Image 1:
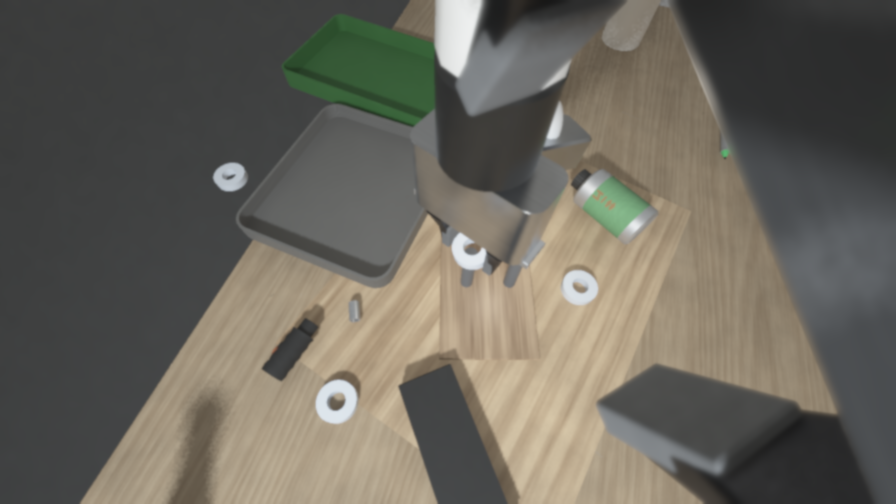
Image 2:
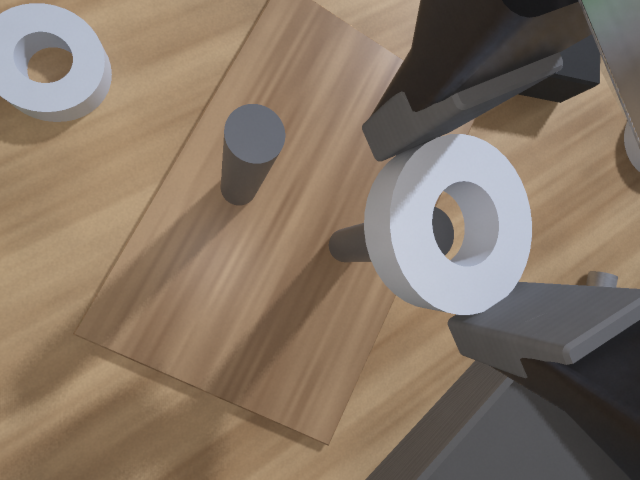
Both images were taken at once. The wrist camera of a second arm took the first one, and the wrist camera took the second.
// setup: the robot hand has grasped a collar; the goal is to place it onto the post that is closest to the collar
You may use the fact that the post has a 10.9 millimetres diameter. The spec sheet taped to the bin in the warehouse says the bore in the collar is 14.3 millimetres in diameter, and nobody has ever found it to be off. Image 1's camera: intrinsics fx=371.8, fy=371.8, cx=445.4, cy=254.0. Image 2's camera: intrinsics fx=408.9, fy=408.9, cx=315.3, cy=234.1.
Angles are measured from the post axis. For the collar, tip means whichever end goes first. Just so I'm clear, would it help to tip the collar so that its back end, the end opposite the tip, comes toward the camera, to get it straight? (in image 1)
No

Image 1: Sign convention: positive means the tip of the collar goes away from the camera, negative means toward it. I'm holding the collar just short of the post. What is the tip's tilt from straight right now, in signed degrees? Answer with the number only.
4

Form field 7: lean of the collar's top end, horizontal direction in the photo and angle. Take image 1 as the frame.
Left, 8°

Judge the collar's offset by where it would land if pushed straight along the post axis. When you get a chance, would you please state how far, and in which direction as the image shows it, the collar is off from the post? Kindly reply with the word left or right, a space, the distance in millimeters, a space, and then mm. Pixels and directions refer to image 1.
right 1.6 mm

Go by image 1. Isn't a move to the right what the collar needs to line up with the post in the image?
No

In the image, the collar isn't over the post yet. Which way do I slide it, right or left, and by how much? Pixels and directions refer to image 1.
Left, 1.6 mm
